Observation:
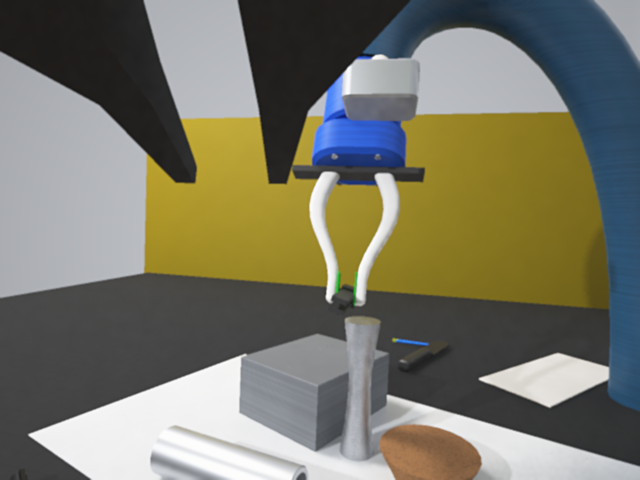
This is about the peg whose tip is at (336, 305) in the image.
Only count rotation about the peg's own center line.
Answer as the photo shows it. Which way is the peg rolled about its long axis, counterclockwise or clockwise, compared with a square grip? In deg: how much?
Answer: clockwise, 16°

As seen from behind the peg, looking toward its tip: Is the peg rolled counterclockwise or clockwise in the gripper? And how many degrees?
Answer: counterclockwise, 16°

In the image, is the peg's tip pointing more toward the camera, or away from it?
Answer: toward

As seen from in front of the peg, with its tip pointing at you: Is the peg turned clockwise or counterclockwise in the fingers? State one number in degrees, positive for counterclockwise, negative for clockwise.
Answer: -16
